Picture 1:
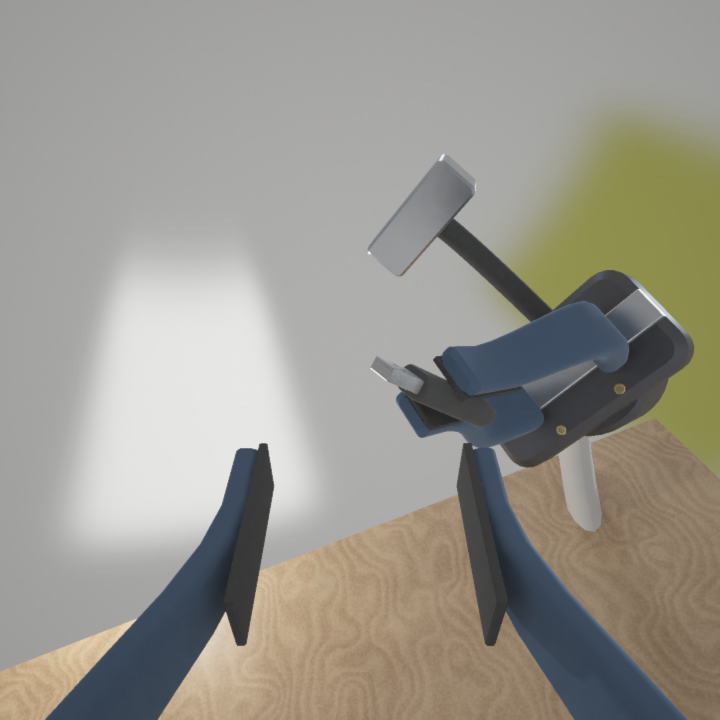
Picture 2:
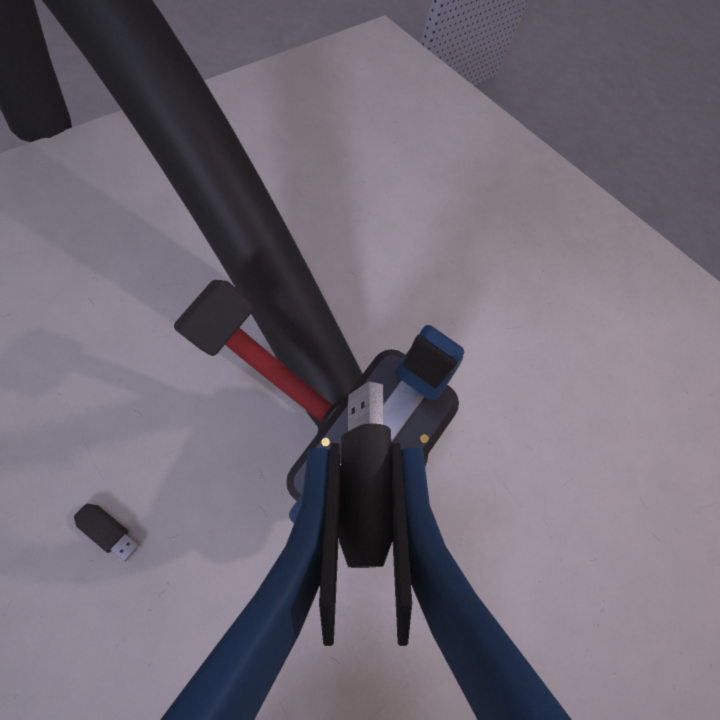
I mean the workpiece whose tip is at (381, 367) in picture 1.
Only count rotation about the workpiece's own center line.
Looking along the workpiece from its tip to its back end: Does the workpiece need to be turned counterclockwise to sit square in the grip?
No

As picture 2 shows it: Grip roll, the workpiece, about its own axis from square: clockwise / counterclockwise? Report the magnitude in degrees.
Clockwise, 29 deg
